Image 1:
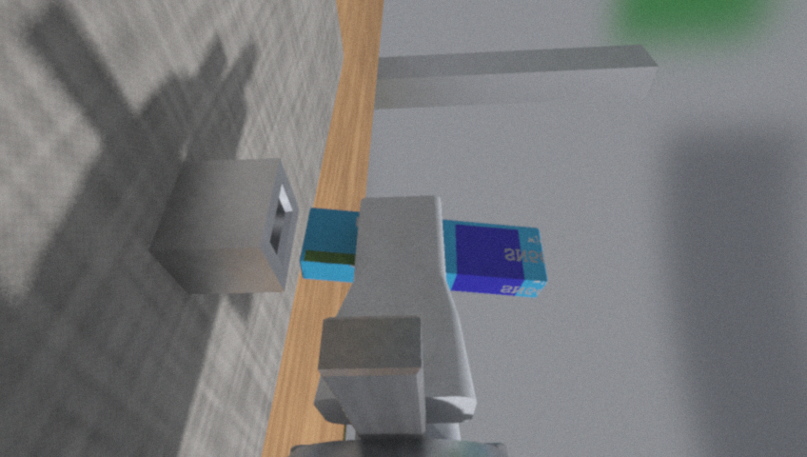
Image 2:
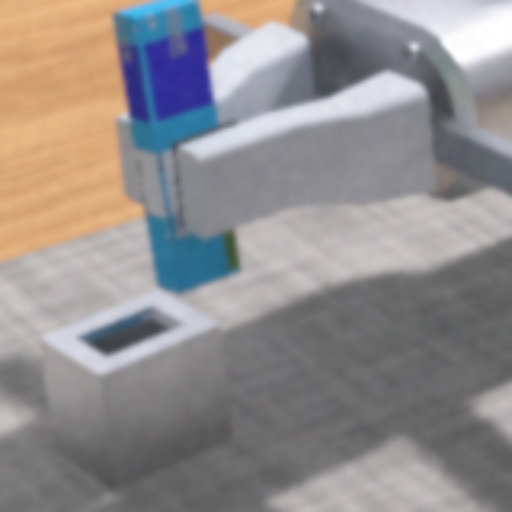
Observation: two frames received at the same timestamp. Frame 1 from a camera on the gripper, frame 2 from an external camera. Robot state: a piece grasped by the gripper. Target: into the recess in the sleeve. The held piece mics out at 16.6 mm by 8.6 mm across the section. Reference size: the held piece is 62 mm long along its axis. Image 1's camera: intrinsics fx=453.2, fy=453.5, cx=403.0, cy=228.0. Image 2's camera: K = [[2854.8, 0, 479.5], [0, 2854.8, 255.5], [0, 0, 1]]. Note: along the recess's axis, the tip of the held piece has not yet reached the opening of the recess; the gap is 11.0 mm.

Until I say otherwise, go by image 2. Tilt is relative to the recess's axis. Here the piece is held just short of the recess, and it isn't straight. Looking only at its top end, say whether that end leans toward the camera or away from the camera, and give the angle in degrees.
Away from the camera, 8.6°
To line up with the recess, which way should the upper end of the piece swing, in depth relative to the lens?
Toward the lens
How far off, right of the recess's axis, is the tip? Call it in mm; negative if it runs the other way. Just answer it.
16.2
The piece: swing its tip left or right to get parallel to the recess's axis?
left
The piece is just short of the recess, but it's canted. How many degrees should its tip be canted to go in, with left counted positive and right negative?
+2.7°
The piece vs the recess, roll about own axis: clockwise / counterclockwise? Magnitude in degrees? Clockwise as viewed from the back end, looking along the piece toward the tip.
0.0°
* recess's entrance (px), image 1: (282, 225)
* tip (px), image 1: (306, 242)
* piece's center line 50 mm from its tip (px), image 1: (495, 258)
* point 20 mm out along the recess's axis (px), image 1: (349, 222)
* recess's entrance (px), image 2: (130, 331)
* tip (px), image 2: (199, 280)
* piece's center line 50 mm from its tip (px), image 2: (164, 59)
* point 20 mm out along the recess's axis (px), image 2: (120, 249)
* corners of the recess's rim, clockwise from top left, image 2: (85, 337), (150, 310), (174, 324), (109, 352)
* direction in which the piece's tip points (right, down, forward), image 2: [0.12, 0.94, 0.32]
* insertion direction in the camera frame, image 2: [0.05, 0.89, 0.45]
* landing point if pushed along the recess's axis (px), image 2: (204, 324)
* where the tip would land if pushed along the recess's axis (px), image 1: (264, 243)
